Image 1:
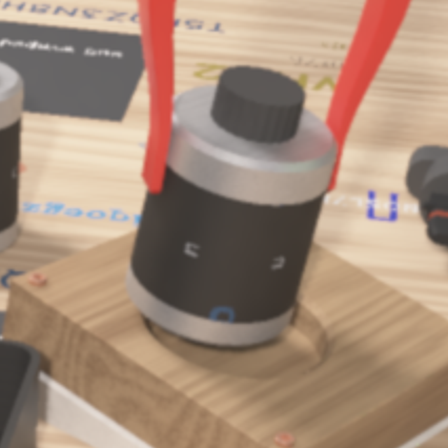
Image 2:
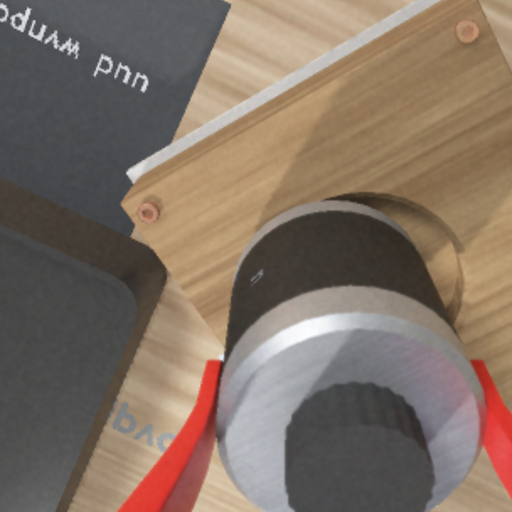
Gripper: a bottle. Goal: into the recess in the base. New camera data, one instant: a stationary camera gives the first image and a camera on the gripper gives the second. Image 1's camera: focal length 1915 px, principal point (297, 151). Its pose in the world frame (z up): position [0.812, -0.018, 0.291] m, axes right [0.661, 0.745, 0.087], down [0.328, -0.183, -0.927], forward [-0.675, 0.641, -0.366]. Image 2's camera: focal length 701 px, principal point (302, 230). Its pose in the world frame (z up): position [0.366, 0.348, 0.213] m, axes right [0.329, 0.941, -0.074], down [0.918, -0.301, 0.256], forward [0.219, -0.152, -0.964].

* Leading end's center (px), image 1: (207, 302)
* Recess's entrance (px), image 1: (238, 321)
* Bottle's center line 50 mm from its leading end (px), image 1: (244, 156)
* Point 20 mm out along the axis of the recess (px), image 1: (251, 264)
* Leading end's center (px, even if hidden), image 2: (329, 288)
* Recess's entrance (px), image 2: (362, 295)
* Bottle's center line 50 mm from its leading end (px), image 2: (347, 402)
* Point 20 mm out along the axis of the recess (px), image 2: (369, 333)
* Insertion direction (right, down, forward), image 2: [0.00, -0.38, 0.93]
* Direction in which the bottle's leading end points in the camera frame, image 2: [-0.04, -0.38, 0.92]
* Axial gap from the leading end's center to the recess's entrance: 4.2 mm
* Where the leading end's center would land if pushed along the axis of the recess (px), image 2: (328, 280)
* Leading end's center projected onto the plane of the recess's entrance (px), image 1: (204, 313)

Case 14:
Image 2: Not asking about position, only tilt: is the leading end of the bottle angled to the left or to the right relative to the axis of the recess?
Left

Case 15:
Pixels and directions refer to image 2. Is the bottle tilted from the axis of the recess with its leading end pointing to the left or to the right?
Left

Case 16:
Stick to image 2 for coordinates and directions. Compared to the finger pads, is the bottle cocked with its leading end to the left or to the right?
Left

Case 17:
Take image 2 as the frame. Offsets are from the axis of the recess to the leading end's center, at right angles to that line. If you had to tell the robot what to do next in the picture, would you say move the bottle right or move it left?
I'd say move it right.

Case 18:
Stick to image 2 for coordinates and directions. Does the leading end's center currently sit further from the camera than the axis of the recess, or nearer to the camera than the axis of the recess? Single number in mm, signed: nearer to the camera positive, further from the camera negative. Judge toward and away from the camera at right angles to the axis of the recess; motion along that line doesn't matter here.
5.7

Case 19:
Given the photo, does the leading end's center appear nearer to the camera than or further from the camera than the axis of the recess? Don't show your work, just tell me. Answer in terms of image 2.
Nearer
